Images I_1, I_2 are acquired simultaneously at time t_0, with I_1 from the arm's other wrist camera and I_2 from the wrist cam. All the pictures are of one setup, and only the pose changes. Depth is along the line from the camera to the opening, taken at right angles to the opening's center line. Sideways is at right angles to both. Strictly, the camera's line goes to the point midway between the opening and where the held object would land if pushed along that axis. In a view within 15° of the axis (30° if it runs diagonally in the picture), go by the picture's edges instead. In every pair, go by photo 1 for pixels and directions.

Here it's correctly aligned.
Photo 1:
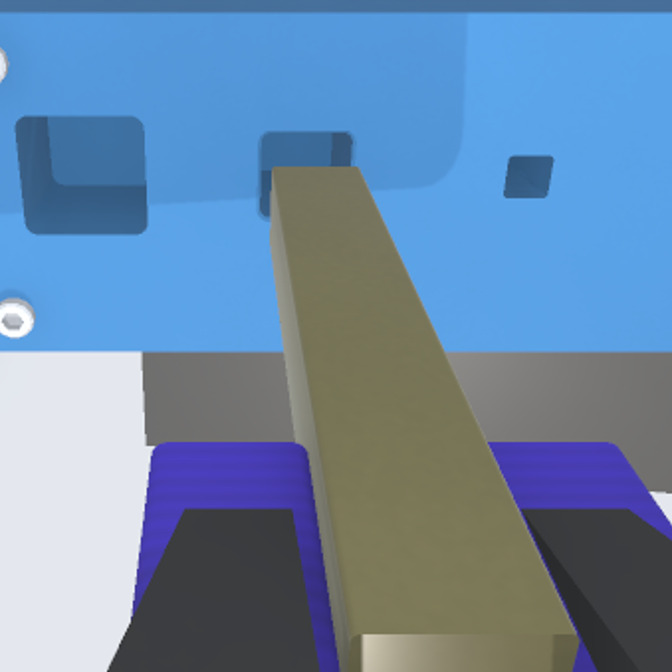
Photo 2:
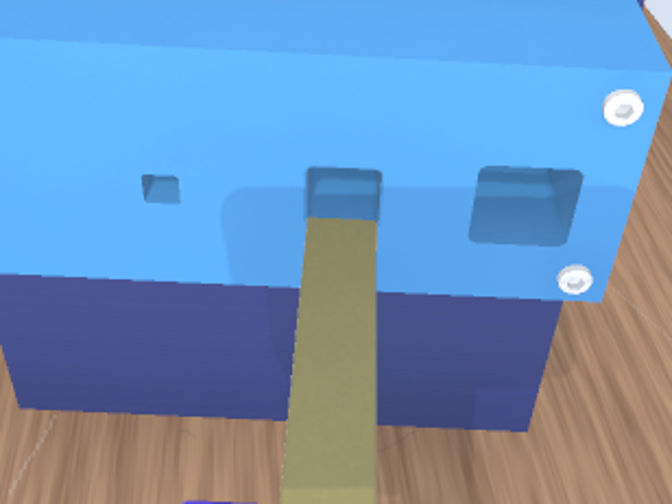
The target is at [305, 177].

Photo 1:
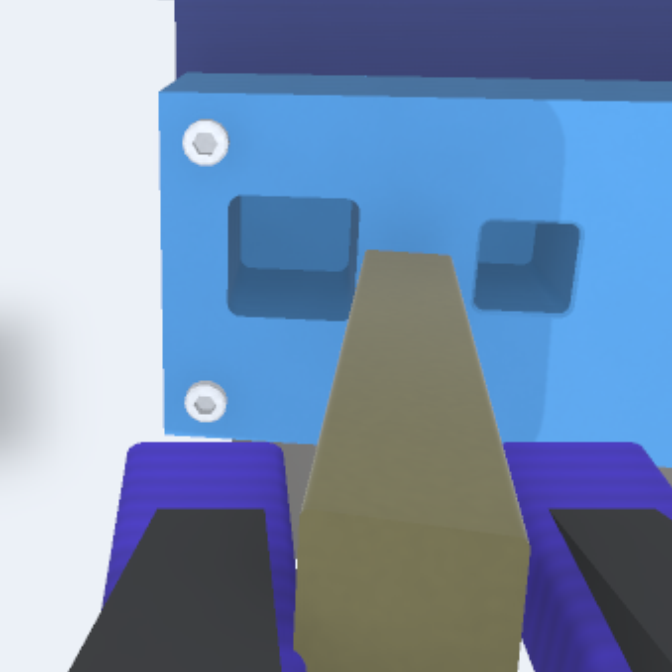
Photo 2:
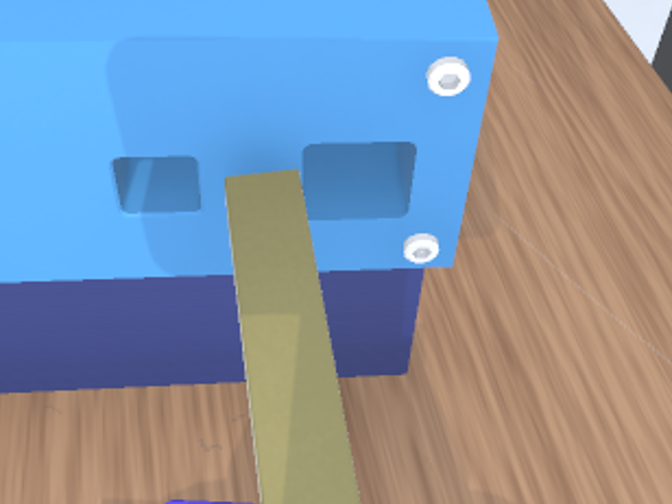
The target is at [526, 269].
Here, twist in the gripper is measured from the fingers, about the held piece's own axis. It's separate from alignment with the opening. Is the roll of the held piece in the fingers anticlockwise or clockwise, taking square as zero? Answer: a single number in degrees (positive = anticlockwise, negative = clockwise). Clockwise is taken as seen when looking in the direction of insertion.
-2
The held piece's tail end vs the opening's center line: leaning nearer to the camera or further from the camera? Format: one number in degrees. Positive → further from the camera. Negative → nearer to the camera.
-9
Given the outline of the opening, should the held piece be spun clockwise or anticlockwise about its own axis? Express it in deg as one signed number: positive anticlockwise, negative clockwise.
0
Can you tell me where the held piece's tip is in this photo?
[405, 293]
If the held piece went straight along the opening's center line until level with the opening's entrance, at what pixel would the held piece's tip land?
[401, 281]
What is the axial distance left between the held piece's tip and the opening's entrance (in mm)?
3.9 mm

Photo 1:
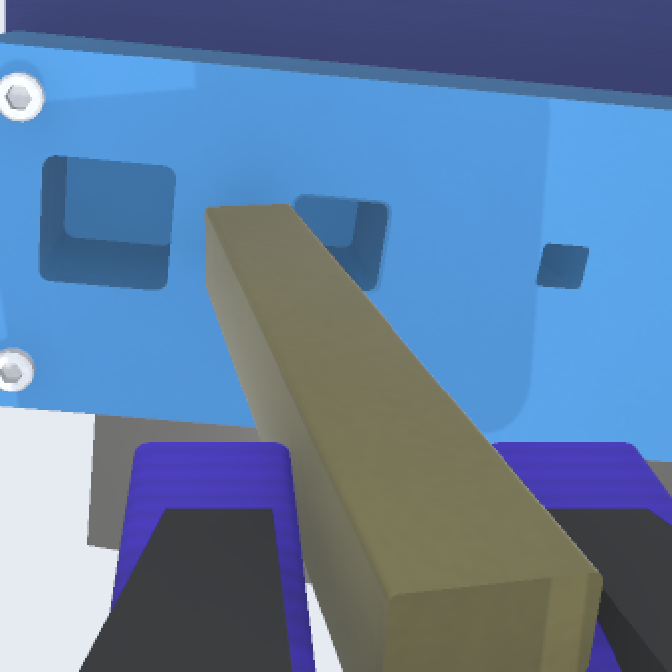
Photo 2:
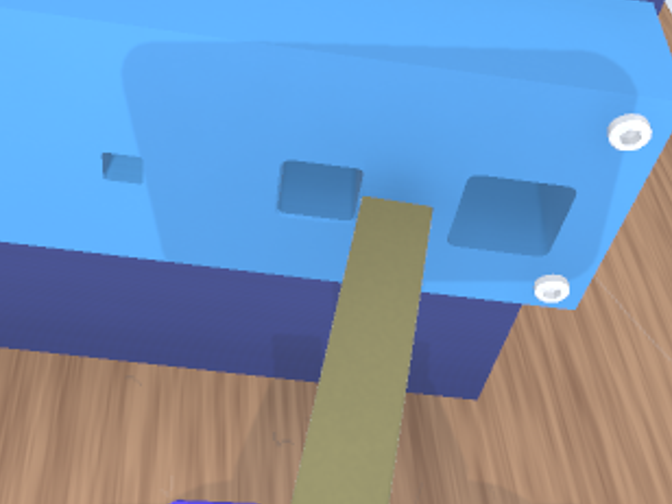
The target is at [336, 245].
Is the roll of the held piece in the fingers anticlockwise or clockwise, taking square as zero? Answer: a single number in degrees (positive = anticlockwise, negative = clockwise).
0
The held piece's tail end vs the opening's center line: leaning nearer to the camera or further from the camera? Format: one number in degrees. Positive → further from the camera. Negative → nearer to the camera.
3
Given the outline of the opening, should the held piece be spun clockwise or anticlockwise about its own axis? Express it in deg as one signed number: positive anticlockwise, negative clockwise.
-6
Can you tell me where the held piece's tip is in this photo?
[248, 246]
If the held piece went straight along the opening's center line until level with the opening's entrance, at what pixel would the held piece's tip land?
[246, 236]
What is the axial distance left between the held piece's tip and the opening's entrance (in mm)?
3.9 mm

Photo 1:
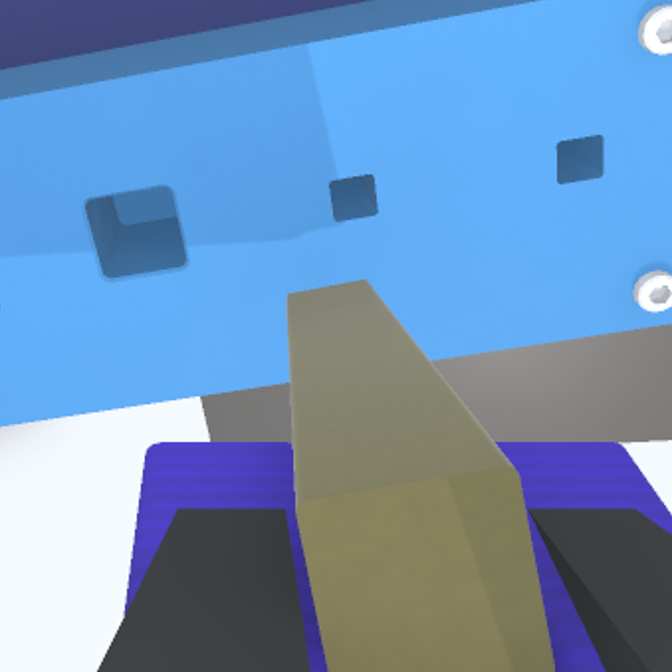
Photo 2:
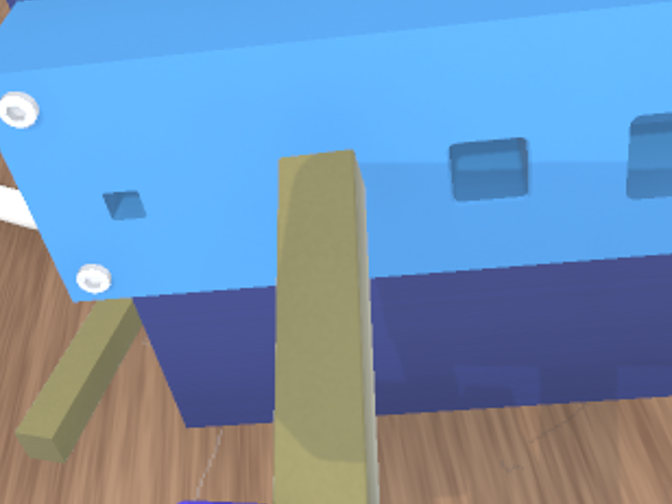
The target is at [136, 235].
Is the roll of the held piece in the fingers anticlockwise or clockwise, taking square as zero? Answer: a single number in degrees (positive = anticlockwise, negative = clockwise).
12
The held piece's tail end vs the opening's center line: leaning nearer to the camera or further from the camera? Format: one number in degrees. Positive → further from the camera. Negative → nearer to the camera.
-19
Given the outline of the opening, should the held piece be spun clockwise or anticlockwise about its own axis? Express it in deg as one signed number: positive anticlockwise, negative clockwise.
-2
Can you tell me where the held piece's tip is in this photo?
[334, 327]
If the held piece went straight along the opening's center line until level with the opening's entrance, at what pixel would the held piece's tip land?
[323, 285]
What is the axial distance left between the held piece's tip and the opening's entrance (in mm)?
10.4 mm
